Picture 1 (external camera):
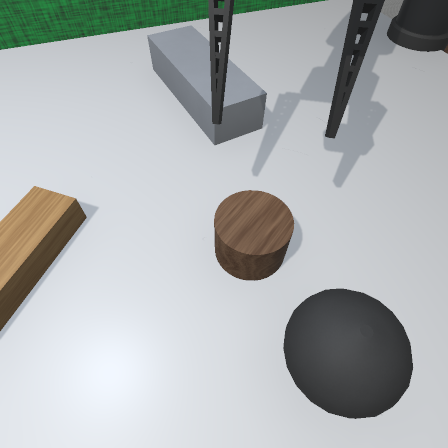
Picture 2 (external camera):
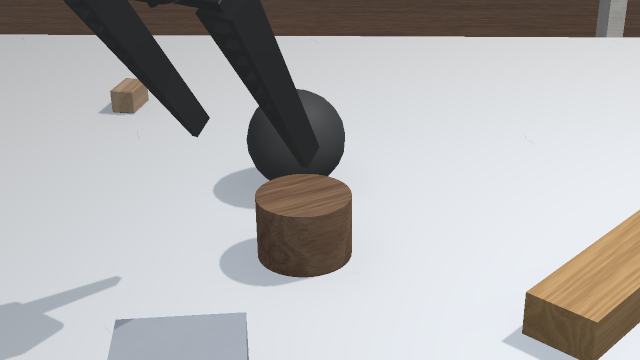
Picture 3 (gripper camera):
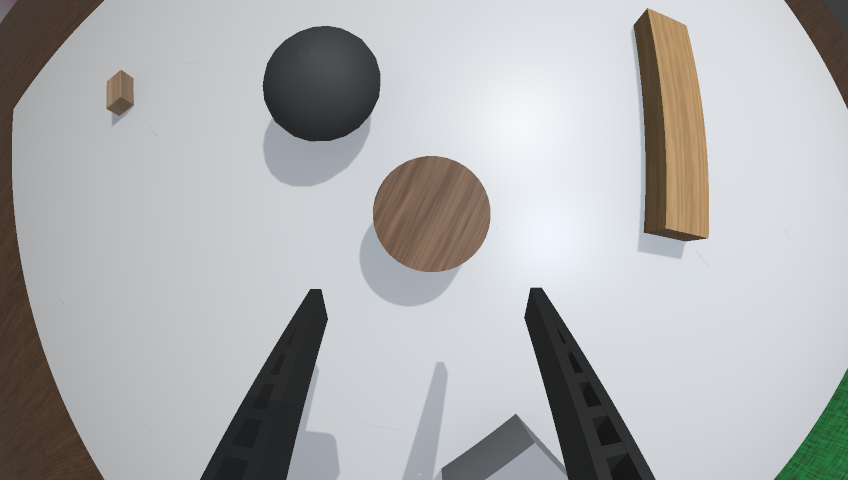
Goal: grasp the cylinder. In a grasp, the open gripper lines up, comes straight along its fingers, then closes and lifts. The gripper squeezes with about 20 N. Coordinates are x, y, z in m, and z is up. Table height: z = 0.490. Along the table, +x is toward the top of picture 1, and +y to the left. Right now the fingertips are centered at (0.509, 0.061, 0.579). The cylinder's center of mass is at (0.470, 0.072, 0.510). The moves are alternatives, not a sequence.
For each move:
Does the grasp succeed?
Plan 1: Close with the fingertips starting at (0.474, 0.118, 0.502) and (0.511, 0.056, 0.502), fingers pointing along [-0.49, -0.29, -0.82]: No.
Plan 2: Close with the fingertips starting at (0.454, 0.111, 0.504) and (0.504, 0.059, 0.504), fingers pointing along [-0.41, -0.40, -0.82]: Yes.
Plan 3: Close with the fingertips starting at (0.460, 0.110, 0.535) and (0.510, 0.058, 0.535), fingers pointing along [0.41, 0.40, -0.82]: No.
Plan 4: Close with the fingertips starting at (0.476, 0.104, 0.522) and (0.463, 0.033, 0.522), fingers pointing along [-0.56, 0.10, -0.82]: Yes.
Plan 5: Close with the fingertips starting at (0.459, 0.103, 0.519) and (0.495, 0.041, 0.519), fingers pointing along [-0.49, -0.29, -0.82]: Yes.
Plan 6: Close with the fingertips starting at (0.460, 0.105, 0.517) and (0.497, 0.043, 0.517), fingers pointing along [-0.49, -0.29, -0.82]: Yes.
